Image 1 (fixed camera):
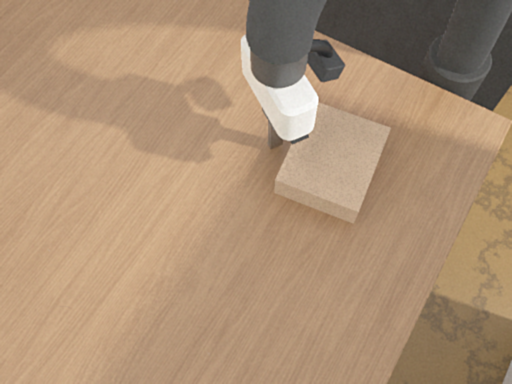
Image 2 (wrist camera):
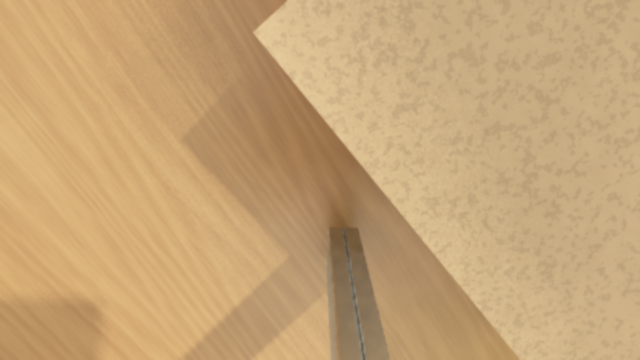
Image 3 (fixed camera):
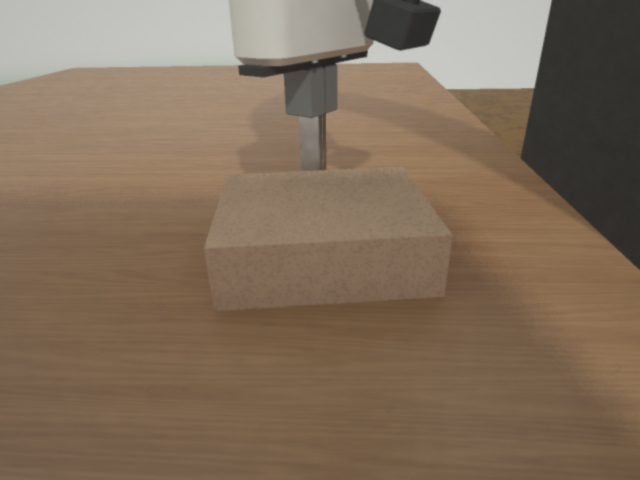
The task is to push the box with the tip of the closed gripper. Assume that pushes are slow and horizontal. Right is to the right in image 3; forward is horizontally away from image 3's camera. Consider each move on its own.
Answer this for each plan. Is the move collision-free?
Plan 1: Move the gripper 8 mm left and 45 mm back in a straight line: No
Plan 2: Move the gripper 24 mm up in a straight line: Yes
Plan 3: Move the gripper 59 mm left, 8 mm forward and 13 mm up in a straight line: Yes
